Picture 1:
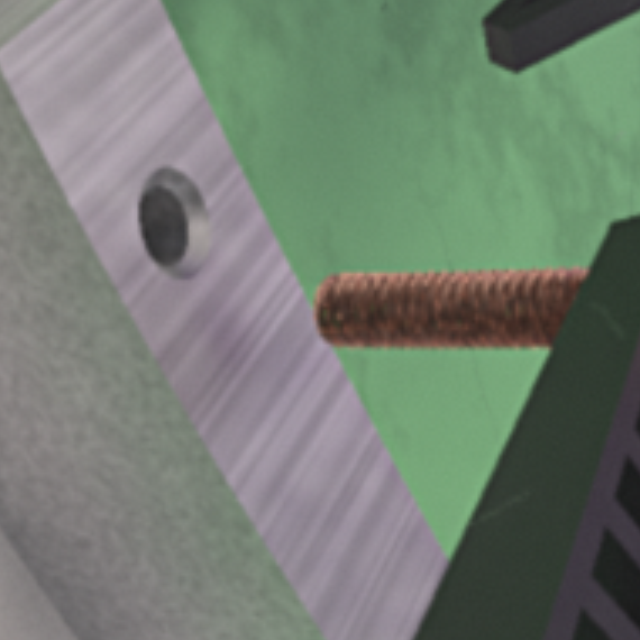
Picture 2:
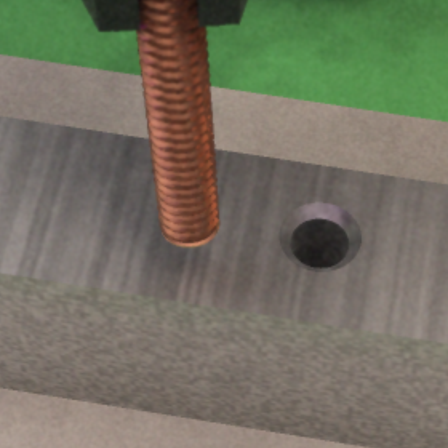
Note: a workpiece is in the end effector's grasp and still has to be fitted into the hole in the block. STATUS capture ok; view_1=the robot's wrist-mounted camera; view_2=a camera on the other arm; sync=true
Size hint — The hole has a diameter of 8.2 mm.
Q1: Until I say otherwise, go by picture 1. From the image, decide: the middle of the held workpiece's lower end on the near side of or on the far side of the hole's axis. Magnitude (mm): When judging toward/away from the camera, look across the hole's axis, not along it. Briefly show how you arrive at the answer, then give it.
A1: Picture 1: tip at [334, 310], hole at [175, 223]
Picture 2: tip at [190, 226], hole at [320, 236]
Let g be the gap along the axis, d the offset away from picture 1's camera, and s the offset downward in picture 1
s ≈ 11.6 mm
In picture 1 it looks 14.5 mm out along the axis: 0.78 g + 0.62 d - 0.03 s = 14.5
In picture 2 it looks -0.3 mm out along the axis: 0.56 g - 0.71 d + 0.44 s = -0.3
Solving: g = 8.0 mm, d = 13.9 mm
Answer: 13.9 mm to the far side
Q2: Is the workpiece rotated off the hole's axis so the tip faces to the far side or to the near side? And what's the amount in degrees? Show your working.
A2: If it were straight, the workpiece would be seen about 56° from end-on
It's seen about 51° from end-on
Its tail end leans 56 - 51 = 5° to the near side, so its tip points to the far side
Answer: 5 degrees to the far side
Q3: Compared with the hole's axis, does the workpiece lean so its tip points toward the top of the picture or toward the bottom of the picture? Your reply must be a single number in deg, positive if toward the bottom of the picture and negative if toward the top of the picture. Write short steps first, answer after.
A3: Tip at [334, 310]
20 mm back along its center line: [493, 309]
If it were straight, that would be at [500, 283]
The difference has a component of 23.4 px toward the bottom of the picture
At about 10.15 px/mm, that's 23.4 / 10.15 = 2.3 mm
Its tail end leans asin(2.3 / 20) = 7° that way, so its tip points toward the top of the picture
Answer: -7
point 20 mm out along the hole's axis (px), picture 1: [337, 190]
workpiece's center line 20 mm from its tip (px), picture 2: [178, 110]
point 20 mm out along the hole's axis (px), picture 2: [329, 146]
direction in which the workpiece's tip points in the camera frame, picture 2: [0.00, 0.55, 0.84]
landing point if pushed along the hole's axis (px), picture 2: [192, 259]
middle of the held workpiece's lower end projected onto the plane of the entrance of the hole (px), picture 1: [274, 320]
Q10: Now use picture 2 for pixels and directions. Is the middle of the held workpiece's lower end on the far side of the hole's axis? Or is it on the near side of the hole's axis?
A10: near side
